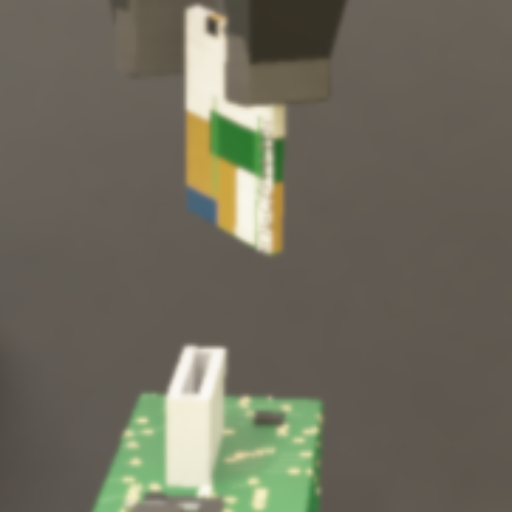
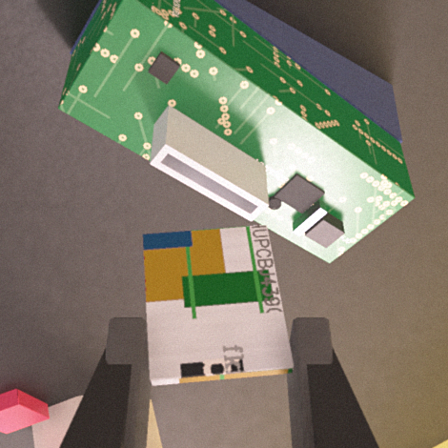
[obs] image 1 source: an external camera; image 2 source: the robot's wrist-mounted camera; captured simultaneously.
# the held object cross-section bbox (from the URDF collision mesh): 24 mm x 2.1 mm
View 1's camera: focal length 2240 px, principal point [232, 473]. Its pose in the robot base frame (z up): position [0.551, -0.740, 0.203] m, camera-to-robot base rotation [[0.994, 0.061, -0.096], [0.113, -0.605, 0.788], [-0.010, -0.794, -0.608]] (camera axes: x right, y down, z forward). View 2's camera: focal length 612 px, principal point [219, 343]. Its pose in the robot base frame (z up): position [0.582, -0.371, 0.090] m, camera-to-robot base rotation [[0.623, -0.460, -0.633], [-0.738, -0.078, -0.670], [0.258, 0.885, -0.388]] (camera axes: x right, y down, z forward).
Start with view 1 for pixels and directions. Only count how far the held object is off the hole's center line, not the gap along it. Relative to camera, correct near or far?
Near

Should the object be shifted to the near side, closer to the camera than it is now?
Yes

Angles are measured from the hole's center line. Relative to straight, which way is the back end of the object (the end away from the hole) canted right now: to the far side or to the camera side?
Camera side

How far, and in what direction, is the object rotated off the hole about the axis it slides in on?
37 degrees counterclockwise

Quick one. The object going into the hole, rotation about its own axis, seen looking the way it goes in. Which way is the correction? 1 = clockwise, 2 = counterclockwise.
1

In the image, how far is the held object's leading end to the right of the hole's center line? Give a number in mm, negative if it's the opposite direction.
+5.1

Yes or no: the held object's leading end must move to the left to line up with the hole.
yes

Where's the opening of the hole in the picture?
[197, 372]

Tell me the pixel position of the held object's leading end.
[232, 230]

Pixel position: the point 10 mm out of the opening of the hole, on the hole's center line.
[197, 309]

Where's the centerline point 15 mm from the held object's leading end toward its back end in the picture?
[233, 136]

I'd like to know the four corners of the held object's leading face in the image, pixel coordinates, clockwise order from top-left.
[186, 209], [197, 207], [281, 252], [269, 255]

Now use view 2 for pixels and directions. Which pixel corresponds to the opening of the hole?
[211, 185]

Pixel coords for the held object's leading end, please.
[205, 232]

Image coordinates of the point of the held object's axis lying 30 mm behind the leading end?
[221, 366]

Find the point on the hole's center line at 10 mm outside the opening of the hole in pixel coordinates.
[211, 216]

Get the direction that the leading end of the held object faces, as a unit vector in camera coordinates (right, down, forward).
[-0.10, -0.85, 0.52]

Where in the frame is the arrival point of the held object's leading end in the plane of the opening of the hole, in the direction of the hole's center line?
[206, 160]

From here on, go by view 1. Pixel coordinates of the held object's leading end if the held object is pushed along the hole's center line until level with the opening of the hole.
[230, 365]

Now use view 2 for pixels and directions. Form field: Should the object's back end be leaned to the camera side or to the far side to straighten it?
The back end should be leaned 4° to the camera side.

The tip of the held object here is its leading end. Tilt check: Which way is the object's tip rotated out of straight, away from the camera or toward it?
The tip is rotated 4° toward the camera.
